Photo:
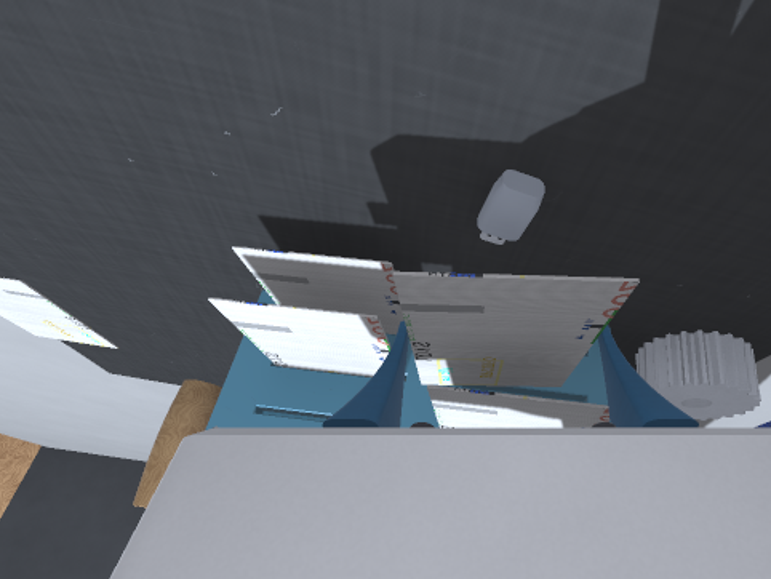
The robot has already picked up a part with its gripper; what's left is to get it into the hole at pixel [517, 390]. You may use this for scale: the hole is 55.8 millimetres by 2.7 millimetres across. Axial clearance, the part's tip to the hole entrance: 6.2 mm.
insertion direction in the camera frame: [0.00, 0.47, 0.88]
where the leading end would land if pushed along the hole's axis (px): [491, 390]
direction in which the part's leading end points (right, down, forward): [-0.05, 0.40, 0.91]
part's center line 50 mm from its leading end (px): [503, 337]
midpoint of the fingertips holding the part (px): [503, 325]
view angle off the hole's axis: 19.7 degrees
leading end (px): [491, 384]
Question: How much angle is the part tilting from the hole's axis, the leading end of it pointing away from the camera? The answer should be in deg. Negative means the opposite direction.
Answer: 3.8
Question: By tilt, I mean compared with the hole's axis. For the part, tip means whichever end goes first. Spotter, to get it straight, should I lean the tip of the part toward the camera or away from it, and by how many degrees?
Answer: Toward the camera, 3.8°
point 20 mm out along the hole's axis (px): [520, 372]
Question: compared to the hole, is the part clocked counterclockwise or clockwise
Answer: counterclockwise
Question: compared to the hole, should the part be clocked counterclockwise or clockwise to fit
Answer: clockwise
